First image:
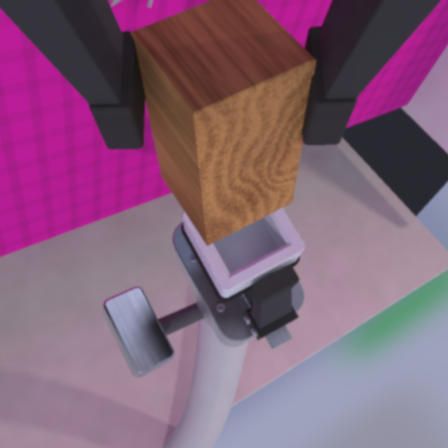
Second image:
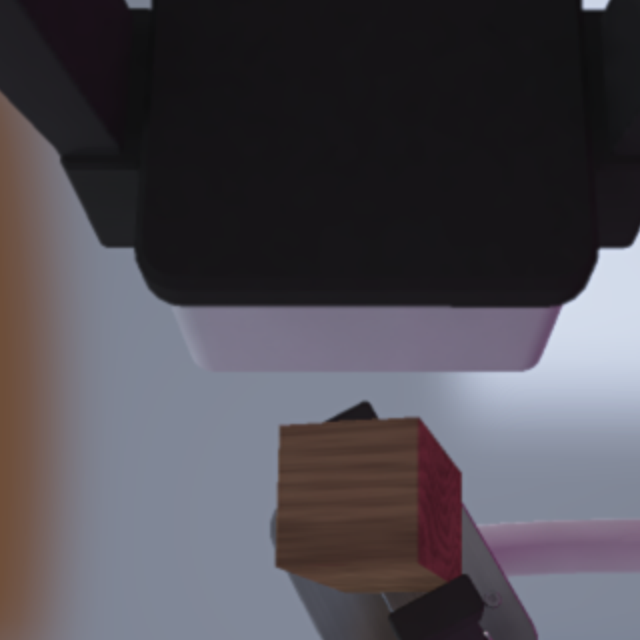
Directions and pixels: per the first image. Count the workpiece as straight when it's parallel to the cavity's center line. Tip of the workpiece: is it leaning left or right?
Right.

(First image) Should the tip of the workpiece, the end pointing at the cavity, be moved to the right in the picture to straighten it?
No

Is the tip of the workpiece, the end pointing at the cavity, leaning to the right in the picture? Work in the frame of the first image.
Yes

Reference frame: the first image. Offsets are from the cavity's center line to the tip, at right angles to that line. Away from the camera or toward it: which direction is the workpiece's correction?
Away from the camera.

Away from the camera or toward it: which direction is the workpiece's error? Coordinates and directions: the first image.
Toward the camera.

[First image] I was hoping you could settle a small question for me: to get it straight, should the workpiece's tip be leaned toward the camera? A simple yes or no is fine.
No

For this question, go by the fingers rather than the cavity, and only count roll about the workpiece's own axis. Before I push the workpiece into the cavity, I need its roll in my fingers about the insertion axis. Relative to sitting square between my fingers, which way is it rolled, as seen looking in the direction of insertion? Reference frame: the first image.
Counterclockwise

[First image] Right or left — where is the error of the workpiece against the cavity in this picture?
Left
